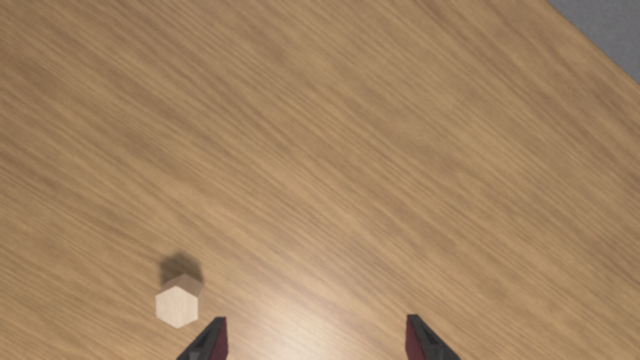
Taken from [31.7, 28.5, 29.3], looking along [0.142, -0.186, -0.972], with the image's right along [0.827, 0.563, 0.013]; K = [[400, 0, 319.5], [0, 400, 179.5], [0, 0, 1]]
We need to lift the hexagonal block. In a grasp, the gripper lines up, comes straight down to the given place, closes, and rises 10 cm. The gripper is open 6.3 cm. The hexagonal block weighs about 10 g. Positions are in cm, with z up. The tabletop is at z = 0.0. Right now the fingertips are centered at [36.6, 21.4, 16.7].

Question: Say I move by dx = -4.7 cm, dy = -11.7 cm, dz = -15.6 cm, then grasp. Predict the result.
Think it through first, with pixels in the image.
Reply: Open fingertips: [138, 292] and [220, 291]
Their height above the table: 1.2 cm
Way in: clear.
The fingers overlap it by 0.8 cm from their tips.
Width at the pads: 3.1 cm
Once gripped, the pads press on it head-on.
Weight: about 10 g
Center of mass: [181, 300], 0.8 cm horizontally from the middle of where it's gripped
The pads can hold that.
Answer: It's held firmly, and lifts cleanly.
